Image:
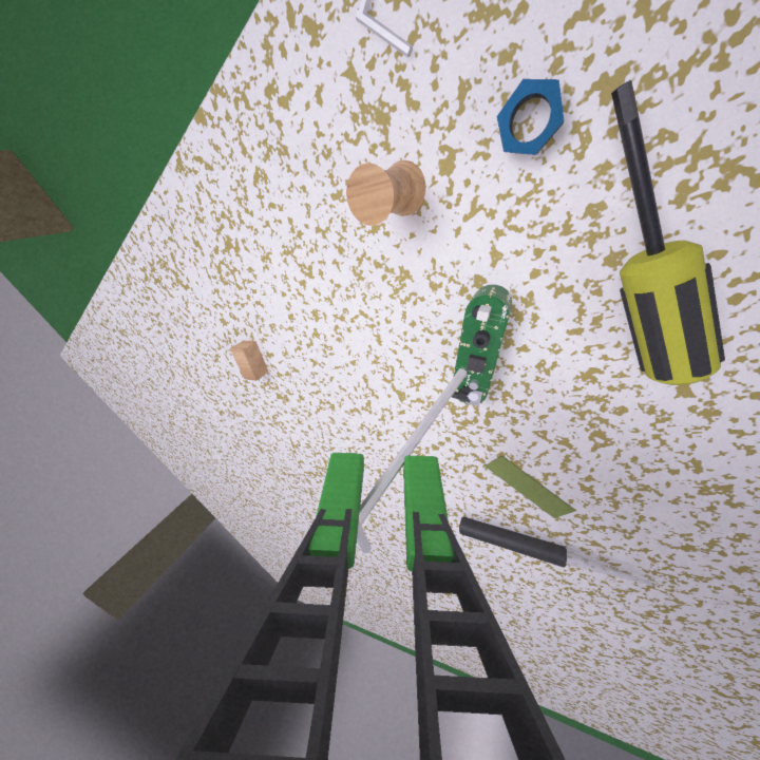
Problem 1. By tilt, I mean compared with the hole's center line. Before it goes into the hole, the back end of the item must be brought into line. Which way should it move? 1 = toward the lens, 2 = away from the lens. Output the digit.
1
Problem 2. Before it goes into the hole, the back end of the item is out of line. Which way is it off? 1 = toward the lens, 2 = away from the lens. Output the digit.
2
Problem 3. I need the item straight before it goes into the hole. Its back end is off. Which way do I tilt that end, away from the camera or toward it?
Toward the camera.
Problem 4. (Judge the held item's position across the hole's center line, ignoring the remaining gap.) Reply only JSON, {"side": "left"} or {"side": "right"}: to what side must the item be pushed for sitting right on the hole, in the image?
{"side": "right"}
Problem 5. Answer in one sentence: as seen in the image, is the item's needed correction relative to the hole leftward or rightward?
Its needed correction is rightward.
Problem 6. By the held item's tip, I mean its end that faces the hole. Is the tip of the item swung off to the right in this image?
Yes.
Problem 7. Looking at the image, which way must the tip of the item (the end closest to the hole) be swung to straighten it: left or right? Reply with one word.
left
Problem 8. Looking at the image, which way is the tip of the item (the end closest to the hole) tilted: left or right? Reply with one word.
right
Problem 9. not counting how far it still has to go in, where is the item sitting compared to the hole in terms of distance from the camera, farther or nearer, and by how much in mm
nearer, 4.1 mm
